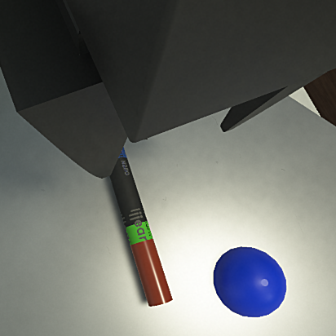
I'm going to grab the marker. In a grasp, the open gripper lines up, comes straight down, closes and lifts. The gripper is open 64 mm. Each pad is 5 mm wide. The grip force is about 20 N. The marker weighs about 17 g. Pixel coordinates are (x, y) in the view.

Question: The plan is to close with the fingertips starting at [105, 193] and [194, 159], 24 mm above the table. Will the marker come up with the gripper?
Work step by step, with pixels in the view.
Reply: Way in: clear.
Between the pads: nothing. They close 7 mm short of it.
Answer: No
